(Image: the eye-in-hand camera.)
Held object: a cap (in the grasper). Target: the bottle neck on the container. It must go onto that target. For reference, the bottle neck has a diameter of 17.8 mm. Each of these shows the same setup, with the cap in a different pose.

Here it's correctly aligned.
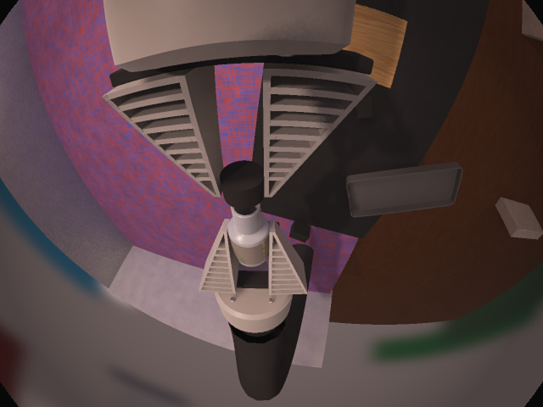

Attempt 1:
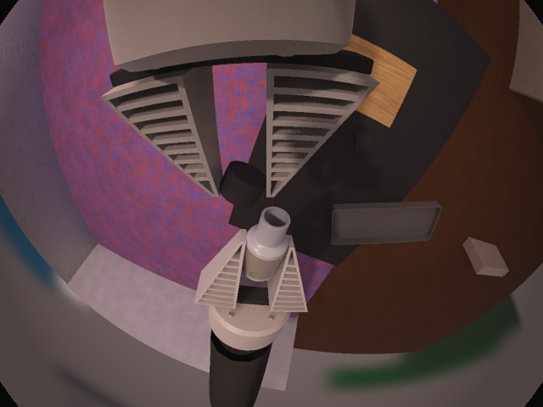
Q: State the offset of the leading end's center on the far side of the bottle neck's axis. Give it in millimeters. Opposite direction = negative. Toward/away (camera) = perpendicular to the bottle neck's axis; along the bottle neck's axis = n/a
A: 0.5
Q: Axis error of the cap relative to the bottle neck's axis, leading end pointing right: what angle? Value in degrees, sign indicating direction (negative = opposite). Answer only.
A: -15
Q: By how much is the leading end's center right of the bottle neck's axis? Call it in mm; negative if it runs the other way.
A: -24.5

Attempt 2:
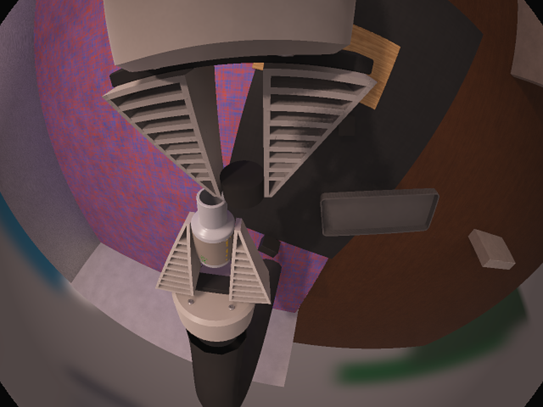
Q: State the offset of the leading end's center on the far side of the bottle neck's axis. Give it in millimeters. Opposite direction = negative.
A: 0.3
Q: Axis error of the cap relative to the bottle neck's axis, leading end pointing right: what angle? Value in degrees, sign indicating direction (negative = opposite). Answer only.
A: 10
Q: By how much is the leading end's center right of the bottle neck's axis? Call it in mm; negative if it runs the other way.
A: 17.9

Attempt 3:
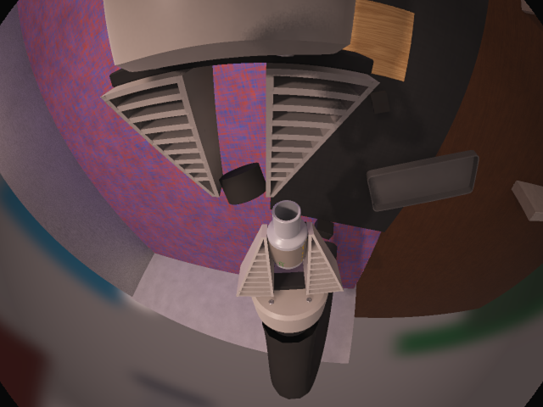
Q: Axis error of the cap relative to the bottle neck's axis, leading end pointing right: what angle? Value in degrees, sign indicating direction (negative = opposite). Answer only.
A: 11
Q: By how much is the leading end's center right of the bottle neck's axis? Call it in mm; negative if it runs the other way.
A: -20.3

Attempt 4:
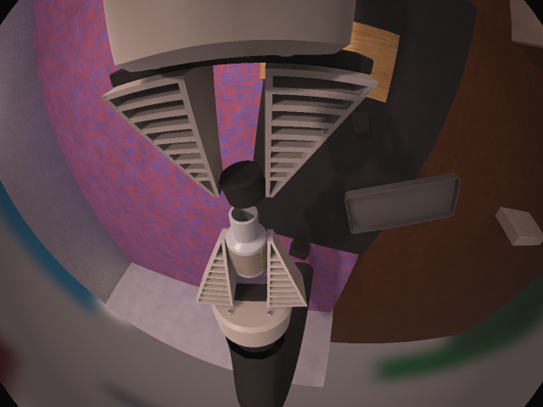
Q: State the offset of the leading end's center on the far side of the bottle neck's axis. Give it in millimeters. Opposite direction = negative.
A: 0.7
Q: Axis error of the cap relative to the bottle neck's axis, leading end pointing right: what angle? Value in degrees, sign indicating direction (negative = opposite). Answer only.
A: 13
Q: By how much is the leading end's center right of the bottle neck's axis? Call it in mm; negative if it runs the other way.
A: 3.3

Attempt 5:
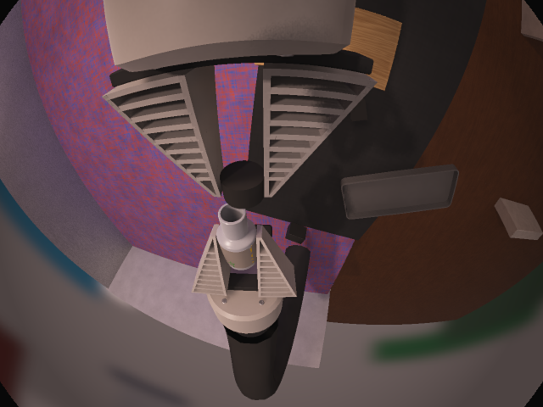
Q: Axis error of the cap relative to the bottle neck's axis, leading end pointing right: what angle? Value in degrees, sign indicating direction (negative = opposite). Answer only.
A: 0
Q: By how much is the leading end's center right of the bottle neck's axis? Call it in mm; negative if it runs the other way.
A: 9.0
